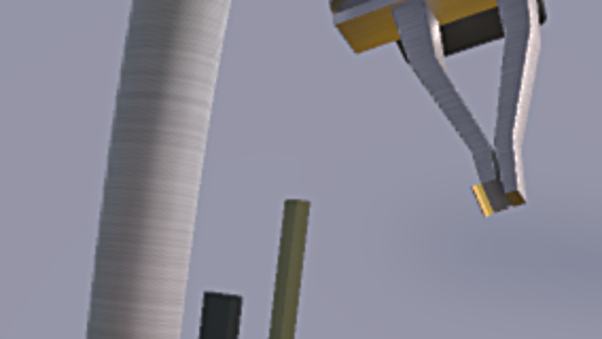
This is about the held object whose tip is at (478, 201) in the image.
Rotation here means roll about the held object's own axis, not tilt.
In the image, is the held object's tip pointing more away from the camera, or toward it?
Toward
